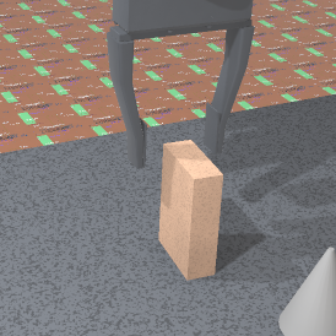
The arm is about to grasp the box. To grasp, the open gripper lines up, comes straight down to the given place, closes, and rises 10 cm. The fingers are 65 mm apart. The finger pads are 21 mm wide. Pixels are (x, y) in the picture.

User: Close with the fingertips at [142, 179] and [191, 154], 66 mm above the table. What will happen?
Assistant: A finger catches its edge, and pushes it aside.
